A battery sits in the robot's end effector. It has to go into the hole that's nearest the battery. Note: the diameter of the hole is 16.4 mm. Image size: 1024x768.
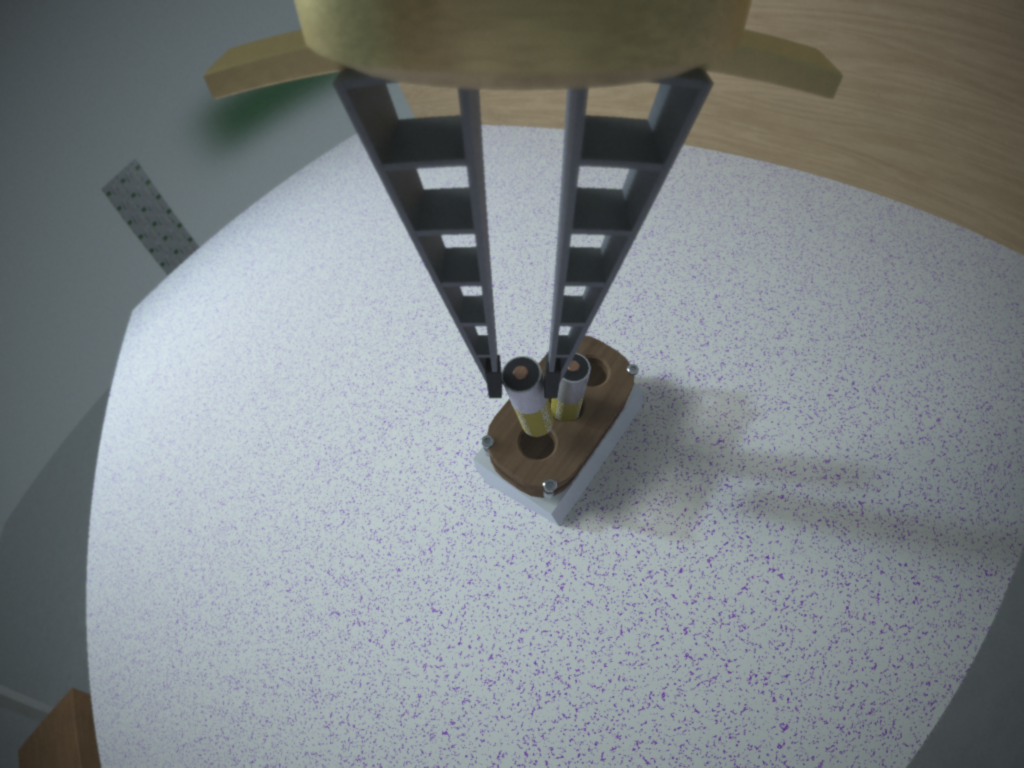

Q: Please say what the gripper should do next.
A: Swing the battery's rear end 7.8 degrees to the right and 4.4 degrees away from the viewer, pivoting on its leading end. Shift the battery 0.8 mm to the right and 4.8 mm toward the viewer. Then guide it straight in.
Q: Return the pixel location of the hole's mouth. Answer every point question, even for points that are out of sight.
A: (537, 441)
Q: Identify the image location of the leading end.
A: (537, 421)
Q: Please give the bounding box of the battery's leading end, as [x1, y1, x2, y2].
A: [521, 406, 553, 437]
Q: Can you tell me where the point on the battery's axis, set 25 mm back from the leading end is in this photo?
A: (530, 400)
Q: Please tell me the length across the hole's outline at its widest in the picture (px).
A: 36 px
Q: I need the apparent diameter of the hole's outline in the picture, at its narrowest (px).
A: 33 px
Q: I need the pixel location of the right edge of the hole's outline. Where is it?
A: (555, 443)
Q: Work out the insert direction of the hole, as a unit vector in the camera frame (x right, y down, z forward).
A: [0.00, 0.45, 0.89]
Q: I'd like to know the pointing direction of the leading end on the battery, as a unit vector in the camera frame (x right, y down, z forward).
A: [0.14, 0.38, 0.91]
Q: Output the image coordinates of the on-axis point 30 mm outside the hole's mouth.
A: (539, 415)
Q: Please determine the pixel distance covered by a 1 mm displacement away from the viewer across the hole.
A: 2.0
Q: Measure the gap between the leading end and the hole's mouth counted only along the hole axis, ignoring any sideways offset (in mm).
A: 12.5 mm
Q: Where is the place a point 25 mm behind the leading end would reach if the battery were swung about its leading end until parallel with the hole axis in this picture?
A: (539, 396)
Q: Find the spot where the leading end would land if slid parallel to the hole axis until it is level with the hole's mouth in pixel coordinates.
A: (536, 432)
